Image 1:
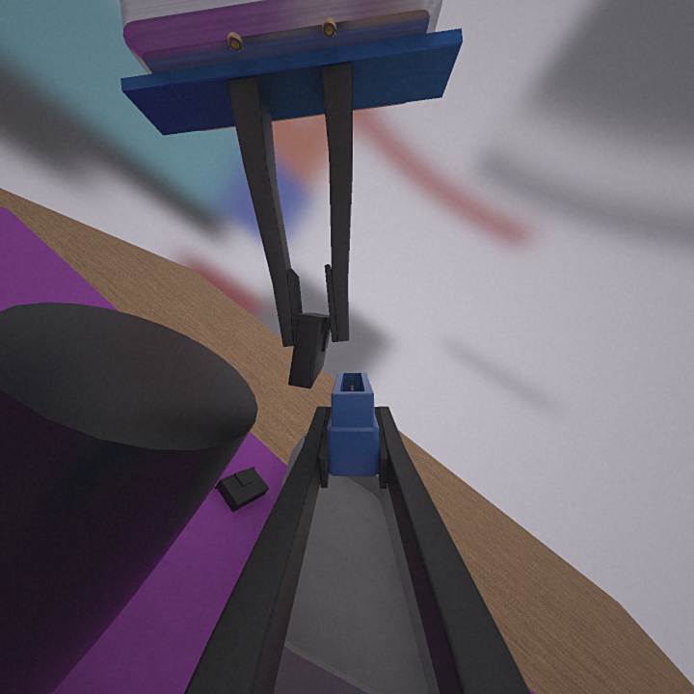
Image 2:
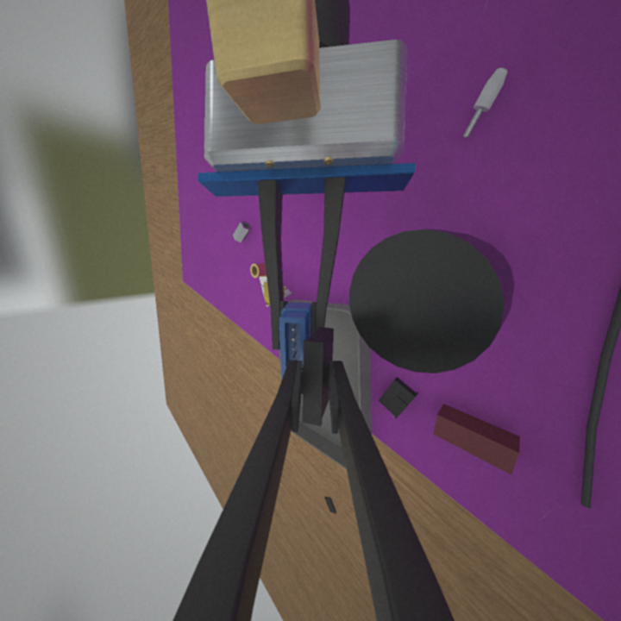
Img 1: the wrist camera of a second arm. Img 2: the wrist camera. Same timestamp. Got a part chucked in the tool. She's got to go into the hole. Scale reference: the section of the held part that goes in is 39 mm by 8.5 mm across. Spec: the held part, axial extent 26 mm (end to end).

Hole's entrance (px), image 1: [352, 380]
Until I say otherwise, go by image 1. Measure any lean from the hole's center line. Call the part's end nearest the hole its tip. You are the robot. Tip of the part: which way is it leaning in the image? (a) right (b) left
b
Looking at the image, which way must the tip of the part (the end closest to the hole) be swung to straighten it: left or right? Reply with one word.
right
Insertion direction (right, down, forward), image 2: [0.13, -0.27, 0.95]
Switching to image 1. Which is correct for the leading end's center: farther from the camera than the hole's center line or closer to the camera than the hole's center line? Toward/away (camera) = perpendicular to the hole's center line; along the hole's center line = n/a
Farther
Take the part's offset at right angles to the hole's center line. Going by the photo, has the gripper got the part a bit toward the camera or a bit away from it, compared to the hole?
A bit away from the camera, 2.6 mm.
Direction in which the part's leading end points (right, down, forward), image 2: [0.31, -0.19, 0.93]
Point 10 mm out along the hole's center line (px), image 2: [289, 364]
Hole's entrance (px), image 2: [292, 355]
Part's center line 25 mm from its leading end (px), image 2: [312, 383]
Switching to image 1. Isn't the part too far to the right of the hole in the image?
No
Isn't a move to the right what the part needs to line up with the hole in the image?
Yes
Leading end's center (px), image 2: [325, 361]
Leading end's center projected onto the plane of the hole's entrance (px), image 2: [325, 358]
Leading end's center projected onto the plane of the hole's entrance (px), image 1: [308, 380]
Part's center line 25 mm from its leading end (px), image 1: [317, 316]
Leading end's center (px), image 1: [308, 374]
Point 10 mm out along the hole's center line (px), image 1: [352, 357]
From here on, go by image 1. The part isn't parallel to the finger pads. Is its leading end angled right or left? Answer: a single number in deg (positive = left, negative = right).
+15
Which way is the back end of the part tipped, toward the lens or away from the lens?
Toward the lens
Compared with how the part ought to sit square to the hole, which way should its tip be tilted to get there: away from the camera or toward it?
Toward it
